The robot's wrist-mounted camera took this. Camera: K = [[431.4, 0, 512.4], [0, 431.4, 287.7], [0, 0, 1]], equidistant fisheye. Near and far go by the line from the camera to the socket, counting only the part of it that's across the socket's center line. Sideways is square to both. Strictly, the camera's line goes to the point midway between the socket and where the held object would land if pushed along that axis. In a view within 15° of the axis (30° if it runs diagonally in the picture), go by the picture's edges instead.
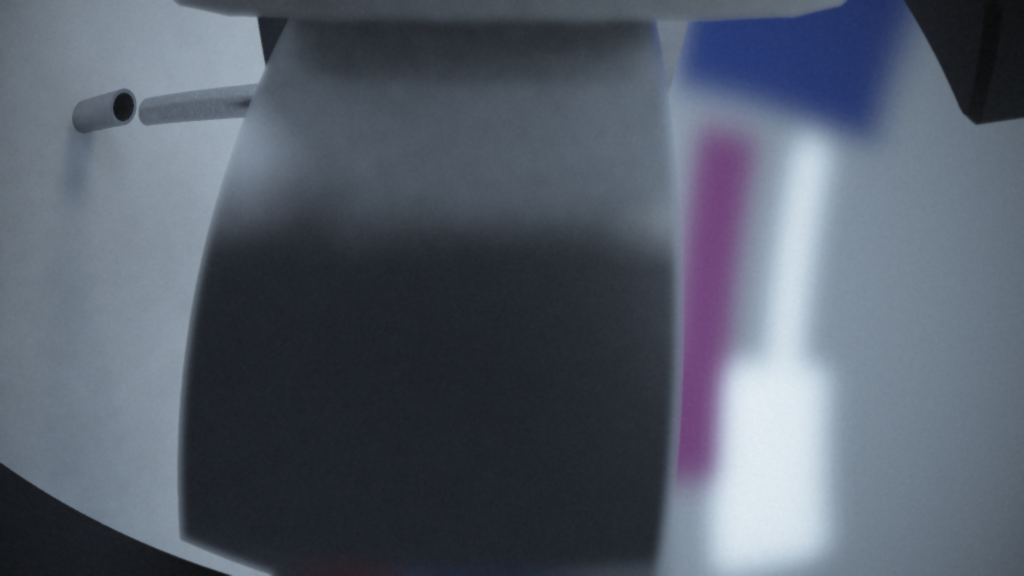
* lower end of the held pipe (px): (148, 111)
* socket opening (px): (123, 106)
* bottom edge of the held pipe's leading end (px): (149, 125)
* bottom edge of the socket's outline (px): (124, 121)
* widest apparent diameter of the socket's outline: 29 px
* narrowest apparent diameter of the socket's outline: 21 px
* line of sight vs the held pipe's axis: 39°
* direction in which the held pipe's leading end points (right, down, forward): [-0.99, -0.13, 0.01]
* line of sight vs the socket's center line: 37°
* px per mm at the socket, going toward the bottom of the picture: 3.2
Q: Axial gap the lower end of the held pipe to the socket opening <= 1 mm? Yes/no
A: no
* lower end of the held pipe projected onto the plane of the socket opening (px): (117, 117)
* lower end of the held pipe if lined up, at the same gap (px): (154, 100)
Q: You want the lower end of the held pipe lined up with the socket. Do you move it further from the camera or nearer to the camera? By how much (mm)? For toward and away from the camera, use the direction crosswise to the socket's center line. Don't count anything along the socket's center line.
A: further, 3 mm
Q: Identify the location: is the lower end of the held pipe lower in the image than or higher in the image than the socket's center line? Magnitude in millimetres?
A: lower, 3 mm
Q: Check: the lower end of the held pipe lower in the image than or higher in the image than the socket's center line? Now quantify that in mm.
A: lower, 3 mm
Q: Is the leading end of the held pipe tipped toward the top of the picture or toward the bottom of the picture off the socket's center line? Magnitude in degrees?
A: up, 1°
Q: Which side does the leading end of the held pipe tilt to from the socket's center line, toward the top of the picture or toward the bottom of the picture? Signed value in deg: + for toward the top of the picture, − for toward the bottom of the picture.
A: 1
